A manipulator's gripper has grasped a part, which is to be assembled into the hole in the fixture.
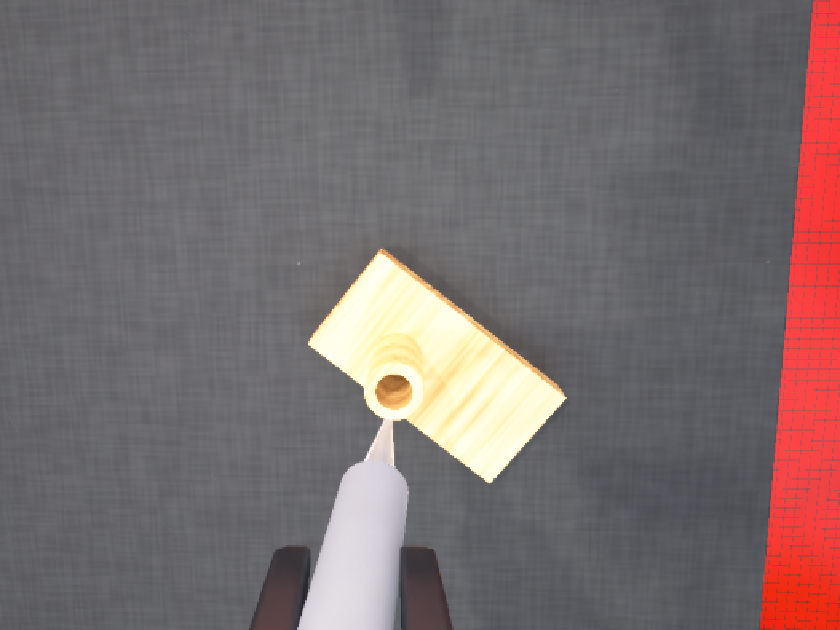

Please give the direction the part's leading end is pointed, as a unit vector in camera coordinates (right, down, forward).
[0.11, -0.22, 0.97]
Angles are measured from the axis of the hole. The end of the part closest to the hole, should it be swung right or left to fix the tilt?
It should be swung left.
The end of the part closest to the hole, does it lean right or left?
It leans right.
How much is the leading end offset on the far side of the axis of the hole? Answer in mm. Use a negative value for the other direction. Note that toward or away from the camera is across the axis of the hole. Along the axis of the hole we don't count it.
0.5
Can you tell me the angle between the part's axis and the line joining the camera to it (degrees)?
29.6 degrees
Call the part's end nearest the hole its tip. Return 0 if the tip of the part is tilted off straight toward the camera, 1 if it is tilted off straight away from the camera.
0
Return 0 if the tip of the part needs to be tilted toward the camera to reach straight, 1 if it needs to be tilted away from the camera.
1
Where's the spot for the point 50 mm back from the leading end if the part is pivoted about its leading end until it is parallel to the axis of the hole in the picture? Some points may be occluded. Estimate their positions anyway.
[378, 524]
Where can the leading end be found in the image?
[388, 420]
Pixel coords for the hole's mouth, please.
[394, 392]
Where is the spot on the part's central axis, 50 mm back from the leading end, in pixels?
[363, 543]
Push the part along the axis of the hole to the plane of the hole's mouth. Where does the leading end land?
[390, 393]
